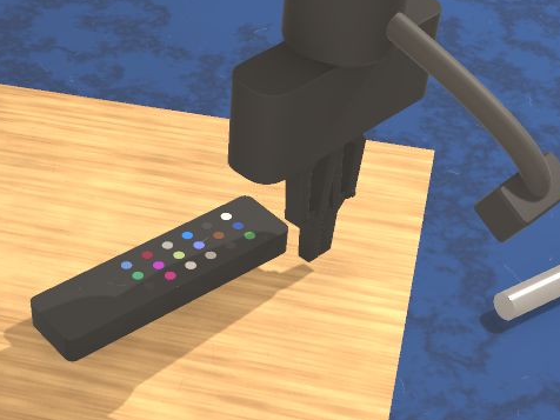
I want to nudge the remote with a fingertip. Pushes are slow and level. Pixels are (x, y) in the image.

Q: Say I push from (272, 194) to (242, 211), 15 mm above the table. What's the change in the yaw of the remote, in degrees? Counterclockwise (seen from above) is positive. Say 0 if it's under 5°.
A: 0
